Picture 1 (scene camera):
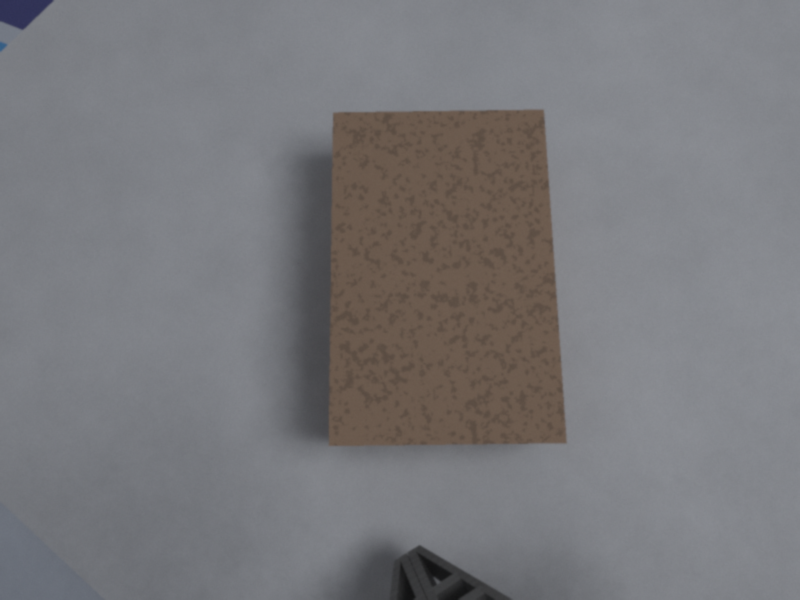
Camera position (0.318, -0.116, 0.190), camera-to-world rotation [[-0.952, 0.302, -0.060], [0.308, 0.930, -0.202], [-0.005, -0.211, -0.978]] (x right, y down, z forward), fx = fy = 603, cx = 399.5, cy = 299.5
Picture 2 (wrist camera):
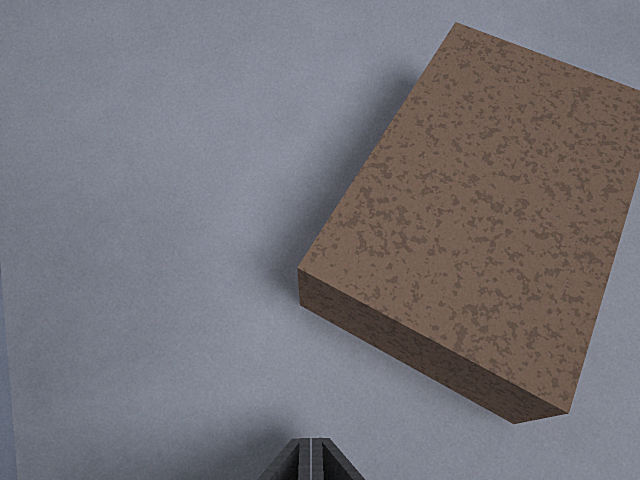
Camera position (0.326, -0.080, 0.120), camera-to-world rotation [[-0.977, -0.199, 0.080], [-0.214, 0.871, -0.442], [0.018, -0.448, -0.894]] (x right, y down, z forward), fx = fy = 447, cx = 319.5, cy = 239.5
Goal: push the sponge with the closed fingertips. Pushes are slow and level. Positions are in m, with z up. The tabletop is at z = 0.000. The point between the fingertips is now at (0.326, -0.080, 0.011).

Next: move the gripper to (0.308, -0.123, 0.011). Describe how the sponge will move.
It slides along with almost no turn.

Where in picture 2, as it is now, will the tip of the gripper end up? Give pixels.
(418, 299)

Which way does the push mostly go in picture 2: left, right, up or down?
up

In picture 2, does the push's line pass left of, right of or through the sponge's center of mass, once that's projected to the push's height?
Through it

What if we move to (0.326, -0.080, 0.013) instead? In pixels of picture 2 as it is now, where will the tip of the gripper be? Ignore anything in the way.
(310, 463)

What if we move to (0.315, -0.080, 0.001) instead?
(357, 474)
